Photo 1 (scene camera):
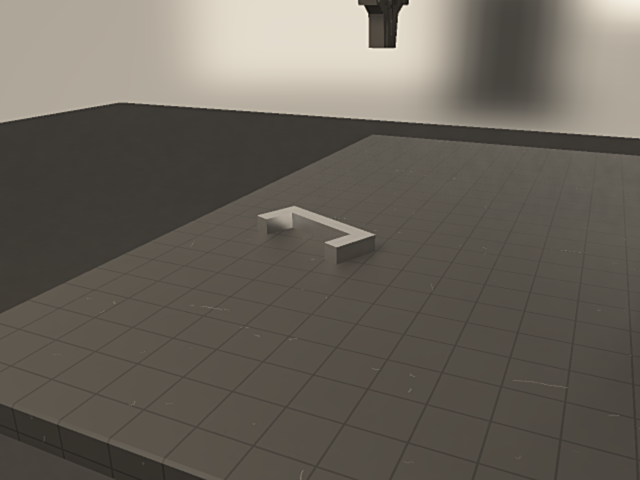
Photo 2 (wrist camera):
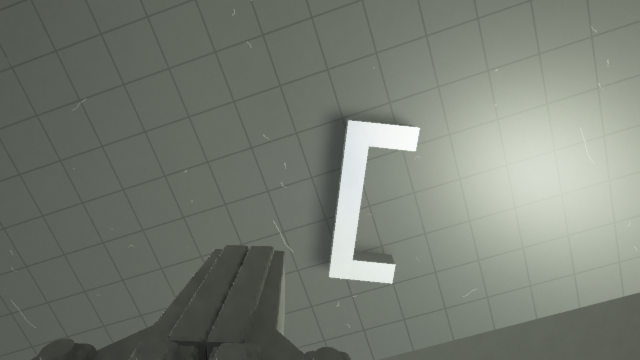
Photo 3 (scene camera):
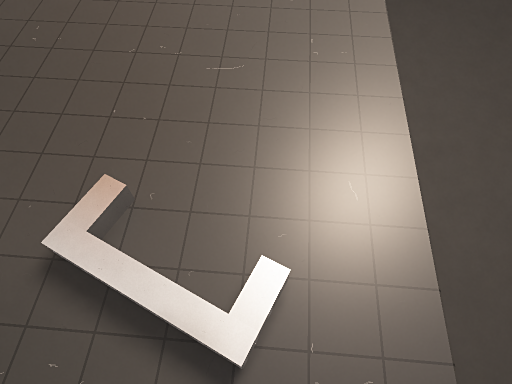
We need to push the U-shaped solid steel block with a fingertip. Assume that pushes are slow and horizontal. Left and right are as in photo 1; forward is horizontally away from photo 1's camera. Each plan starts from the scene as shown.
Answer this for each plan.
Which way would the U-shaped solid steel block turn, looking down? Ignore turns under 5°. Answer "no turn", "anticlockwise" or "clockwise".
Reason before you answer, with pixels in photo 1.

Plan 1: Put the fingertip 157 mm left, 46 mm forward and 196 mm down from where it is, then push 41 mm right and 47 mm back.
Center of mass: (319, 230)
Path: (242, 218) to (273, 231)
Looking along the push, its line passes 34 mm right of the center of mass.
Pushing on the right turns it counterclockwise.
Answer: anticlockwise

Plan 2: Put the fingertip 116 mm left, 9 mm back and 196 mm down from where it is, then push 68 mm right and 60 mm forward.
Center of mass: (319, 230)
Path: (272, 233) to (332, 216)
Looking along the push, its line passes 35 mm left of the center of mass.
Pushing on the left turns it clockwise.
Answer: clockwise
